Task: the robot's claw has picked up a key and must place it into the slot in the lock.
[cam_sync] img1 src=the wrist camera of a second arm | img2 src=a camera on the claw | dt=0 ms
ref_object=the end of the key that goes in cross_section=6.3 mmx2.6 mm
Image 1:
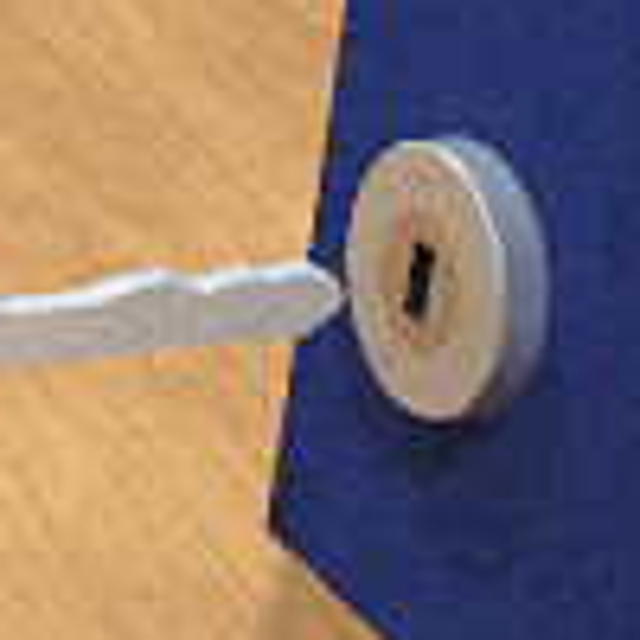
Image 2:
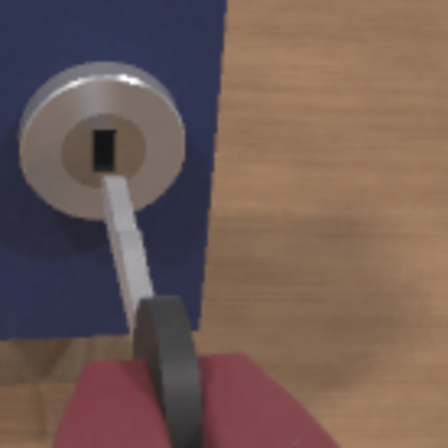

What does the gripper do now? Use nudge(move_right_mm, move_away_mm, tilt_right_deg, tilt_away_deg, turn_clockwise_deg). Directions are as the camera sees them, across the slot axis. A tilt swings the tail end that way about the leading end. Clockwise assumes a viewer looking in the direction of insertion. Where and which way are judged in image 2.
nudge(-0.1, -0.1, 0, 0, 0)
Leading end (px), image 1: (334, 290)
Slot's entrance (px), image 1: (419, 281)
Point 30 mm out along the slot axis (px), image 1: (110, 312)
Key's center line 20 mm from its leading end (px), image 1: (125, 312)
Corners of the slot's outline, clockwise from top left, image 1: (416, 236), (436, 251), (423, 326), (403, 310)
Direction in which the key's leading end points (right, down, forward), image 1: [0.93, -0.16, 0.32]
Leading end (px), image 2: (112, 183)
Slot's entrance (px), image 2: (103, 151)
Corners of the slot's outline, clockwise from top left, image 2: (93, 130), (116, 129), (114, 172), (91, 172)
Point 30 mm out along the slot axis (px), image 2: (132, 273)
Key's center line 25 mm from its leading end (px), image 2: (138, 291)
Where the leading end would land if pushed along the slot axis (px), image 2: (104, 151)
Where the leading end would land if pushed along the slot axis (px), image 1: (420, 282)
